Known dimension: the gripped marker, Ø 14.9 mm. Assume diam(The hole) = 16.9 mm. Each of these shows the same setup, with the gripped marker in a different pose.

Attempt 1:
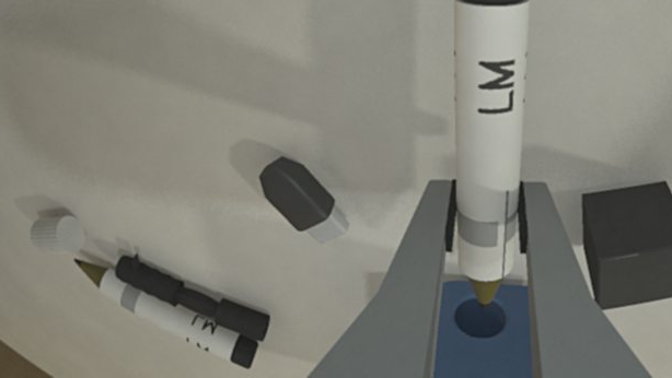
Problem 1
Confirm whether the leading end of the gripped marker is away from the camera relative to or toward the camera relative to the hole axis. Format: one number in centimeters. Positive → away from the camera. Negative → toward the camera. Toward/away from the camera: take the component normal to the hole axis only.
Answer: -0.59

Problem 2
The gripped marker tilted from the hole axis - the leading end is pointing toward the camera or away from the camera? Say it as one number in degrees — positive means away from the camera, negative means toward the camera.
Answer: -1

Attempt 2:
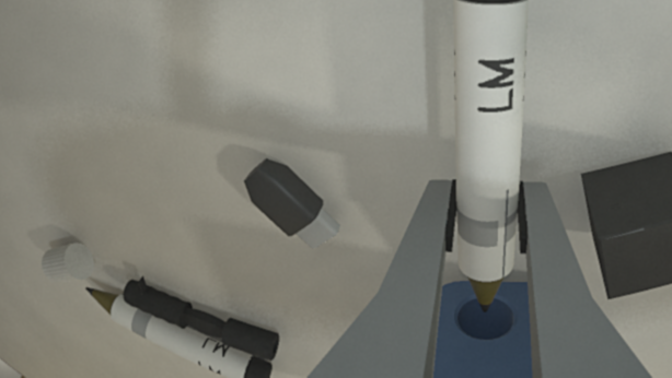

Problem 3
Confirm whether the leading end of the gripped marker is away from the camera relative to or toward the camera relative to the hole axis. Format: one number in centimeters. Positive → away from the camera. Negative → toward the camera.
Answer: 0.05

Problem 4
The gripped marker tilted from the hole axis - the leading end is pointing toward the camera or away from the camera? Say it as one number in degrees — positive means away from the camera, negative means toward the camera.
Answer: 0

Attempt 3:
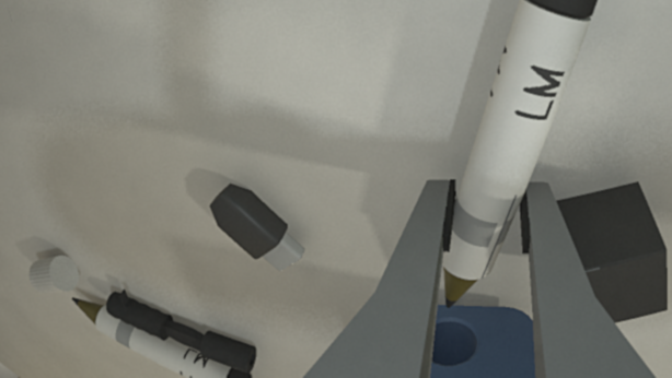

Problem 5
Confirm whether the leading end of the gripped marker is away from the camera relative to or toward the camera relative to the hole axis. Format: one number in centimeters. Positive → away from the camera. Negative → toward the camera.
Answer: 0.65

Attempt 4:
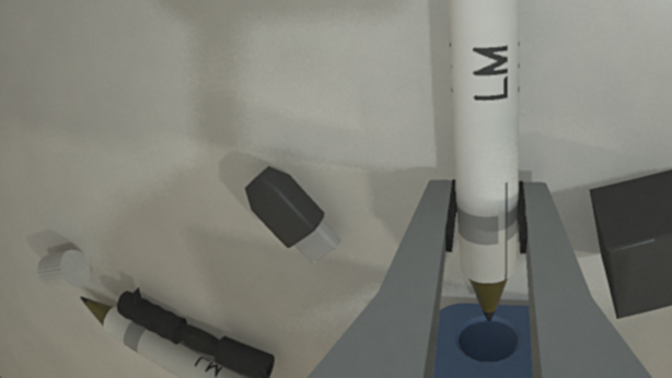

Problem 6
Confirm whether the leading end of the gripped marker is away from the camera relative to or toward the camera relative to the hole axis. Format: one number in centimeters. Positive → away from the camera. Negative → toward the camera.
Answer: 0.51

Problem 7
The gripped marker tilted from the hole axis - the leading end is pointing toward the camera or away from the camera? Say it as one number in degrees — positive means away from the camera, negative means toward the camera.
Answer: 0

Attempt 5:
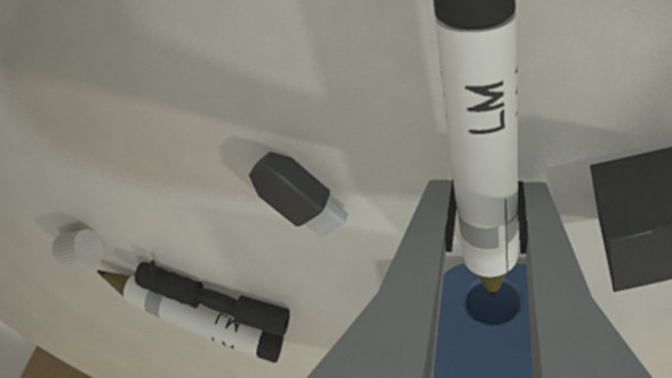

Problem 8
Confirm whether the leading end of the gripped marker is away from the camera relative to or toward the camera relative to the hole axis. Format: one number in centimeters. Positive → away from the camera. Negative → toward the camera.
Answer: 0.19

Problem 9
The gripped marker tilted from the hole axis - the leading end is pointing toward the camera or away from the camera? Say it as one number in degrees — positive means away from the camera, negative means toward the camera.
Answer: 2

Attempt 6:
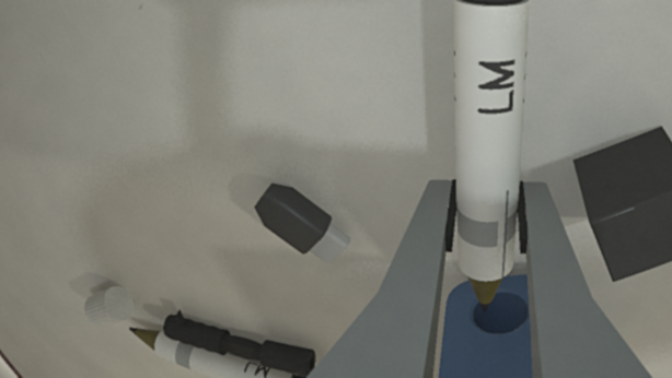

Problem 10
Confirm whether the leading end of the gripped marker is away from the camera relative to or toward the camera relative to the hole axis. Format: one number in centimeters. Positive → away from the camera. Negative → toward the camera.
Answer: -0.10

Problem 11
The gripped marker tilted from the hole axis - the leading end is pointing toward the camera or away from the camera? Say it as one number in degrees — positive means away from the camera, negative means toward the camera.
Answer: 2
